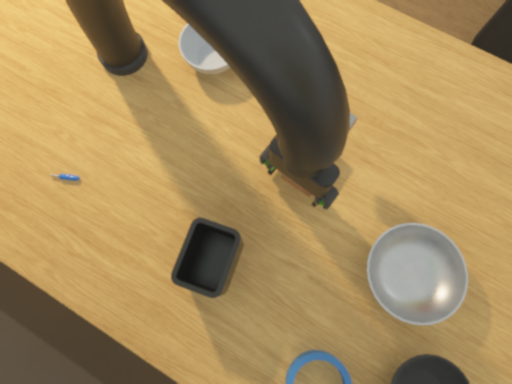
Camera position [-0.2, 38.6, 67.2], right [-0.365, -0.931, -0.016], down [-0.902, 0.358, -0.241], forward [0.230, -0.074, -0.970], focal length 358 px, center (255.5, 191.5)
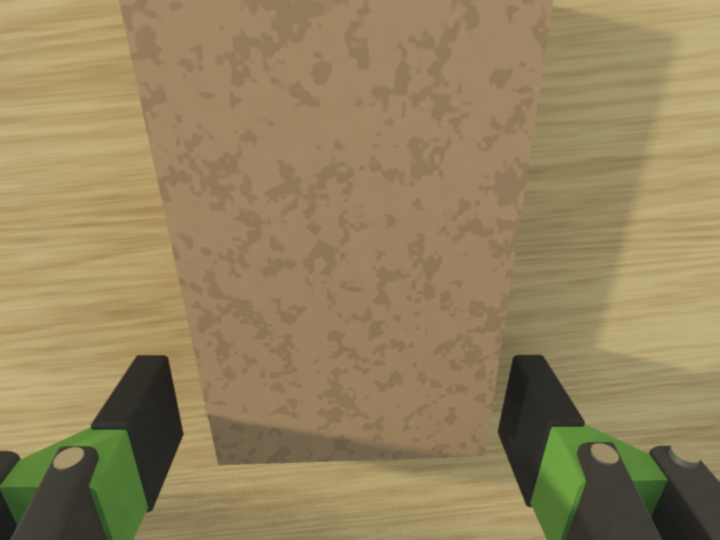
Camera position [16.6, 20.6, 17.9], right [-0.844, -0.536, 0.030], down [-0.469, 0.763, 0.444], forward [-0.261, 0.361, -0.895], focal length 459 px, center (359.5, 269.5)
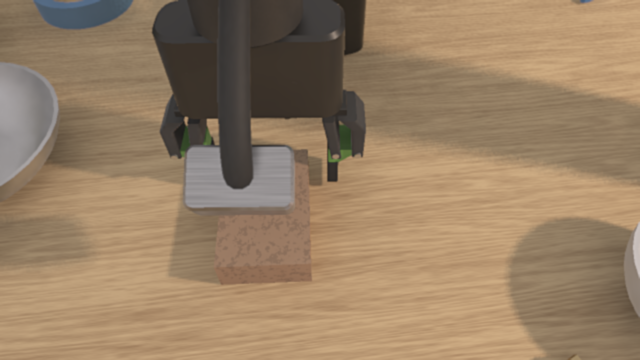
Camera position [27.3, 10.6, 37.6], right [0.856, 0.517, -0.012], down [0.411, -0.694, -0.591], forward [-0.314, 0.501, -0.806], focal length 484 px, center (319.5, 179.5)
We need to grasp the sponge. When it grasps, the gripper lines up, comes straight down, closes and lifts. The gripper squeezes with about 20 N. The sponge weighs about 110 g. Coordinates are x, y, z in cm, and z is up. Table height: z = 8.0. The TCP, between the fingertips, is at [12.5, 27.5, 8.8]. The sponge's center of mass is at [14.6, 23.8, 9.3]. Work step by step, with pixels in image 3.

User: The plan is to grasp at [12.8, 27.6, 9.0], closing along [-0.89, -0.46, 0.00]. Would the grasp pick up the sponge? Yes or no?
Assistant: Open fingertips: [221, 165] and [332, 170]
Their height above the table: 1.0 cm
Way in: clear.
The fingers overlap it by 1.6 cm from their tips.
Width at the pads: 5.9 cm
Once gripped, the pads press on it head-on.
Weight: about 110 g
Center of mass: [266, 213], 4.1 cm horizontally from the middle of where it's gripped
The pads can hold that.
Answer: Yes
